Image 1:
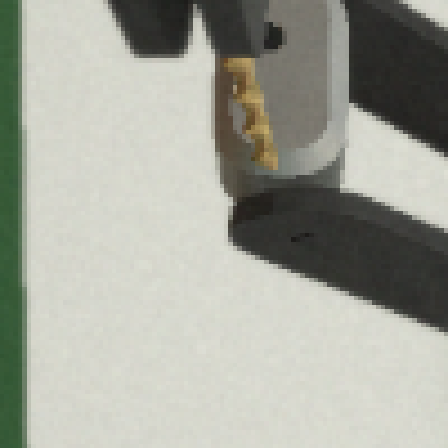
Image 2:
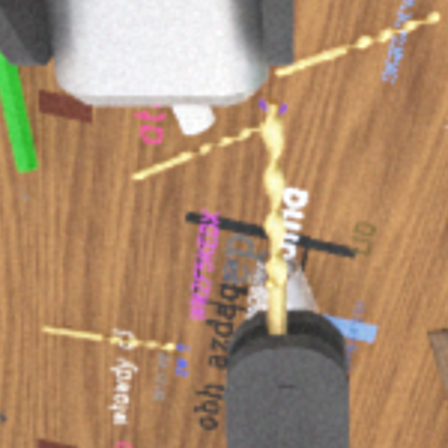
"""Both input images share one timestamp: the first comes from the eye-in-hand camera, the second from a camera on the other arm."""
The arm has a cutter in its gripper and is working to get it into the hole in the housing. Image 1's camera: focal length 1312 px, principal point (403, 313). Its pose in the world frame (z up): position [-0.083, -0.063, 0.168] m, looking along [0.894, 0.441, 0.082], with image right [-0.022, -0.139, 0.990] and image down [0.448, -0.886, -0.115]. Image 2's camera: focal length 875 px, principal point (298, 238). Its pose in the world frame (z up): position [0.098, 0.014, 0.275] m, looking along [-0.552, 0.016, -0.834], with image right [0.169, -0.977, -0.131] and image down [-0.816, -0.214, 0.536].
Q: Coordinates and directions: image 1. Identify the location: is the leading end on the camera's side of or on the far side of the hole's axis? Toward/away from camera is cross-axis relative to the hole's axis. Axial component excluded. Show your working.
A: Image 1: leading end at (265, 162), hole at (267, 36)
Image 2: leading end at (271, 100), hole at (140, 84)
Let g be the gap along the axis, d the offset away from image 1's camera, and s the offset to the right in image 1
s ≈ -0.8 mm
In image 1 it looks -14.4 mm out along the axis: 0.48 g + 0.88 d = -14.4
In image 2 it looks 3.3 mm out along the axis: 0.94 g - 0.09 d + 0.34 s = 3.3
Solving: g = 2.1 mm, d = -17.5 mm
Answer: Camera's side
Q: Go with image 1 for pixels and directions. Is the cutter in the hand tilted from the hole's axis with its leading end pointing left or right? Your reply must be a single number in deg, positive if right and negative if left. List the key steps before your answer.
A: Leading end at (265, 162)
20 mm back along its center line: (244, 85)
If it were straight, that would be at (262, 84)
The difference has a component of 18.1 px left
At about 9.78 px/mm, that's 18.1 / 9.78 = 1.9 mm
Its back end leans asin(1.9 / 20) = 5° that way, so its leading end points right
Answer: +5
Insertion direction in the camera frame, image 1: [-0.08, 0.29, 0.95]
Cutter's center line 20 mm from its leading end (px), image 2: (274, 222)
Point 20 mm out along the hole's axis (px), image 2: (153, 215)
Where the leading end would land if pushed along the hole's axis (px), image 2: (271, 85)
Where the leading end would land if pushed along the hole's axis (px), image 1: (266, 169)
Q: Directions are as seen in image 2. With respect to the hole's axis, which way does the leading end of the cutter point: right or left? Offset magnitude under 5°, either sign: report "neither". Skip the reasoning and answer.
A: neither
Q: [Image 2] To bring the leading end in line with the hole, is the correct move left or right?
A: Left
